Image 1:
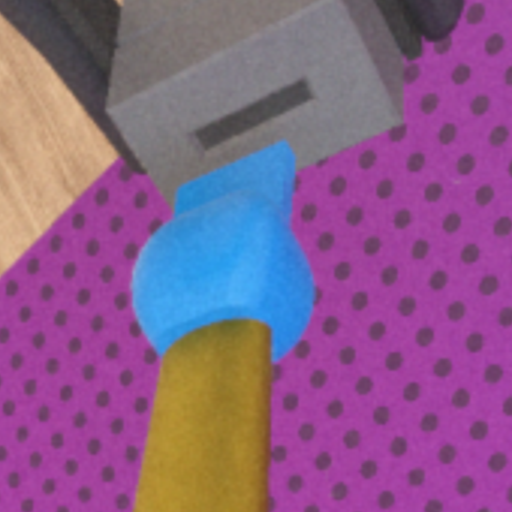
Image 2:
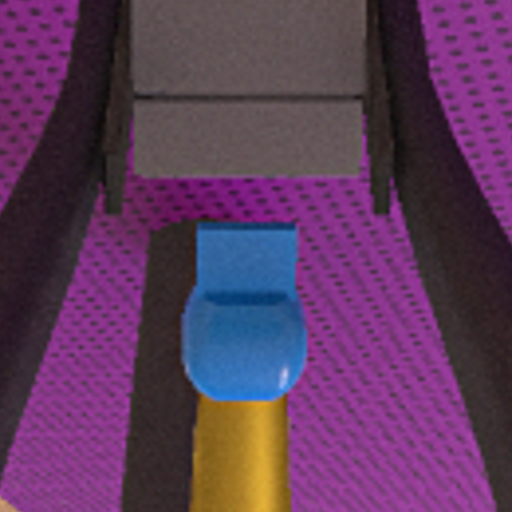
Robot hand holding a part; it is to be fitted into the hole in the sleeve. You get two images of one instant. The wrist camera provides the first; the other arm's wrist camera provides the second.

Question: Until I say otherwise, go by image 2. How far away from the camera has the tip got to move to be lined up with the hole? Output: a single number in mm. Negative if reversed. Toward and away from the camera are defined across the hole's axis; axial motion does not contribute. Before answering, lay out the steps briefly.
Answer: Image 2: tip at (247, 226), hole at (247, 146)
Image 1: tip at (236, 170), hole at (252, 119)
Let g be the gap along the axis, d the offset away from image 2's camera, and s the offset to the right in image 2
s ≈ 0.0 mm
In image 2 it looks 8.7 mm out along the axis: 0.88 g - 0.48 d = 8.7
In image 1 it looks 3.9 mm out along the axis: 0.59 g + 0.68 d - 0.42 s = 3.9
Solving: g = 8.8 mm, d = -1.9 mm
So: 1.9
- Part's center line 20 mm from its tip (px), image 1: (217, 340)
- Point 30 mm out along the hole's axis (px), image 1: (230, 366)
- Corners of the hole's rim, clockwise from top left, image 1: (193, 136), (303, 83), (313, 102), (204, 154)
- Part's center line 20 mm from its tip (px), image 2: (243, 375)
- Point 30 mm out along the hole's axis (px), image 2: (245, 374)
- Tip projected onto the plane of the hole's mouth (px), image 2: (247, 155)
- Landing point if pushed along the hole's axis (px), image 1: (242, 103)
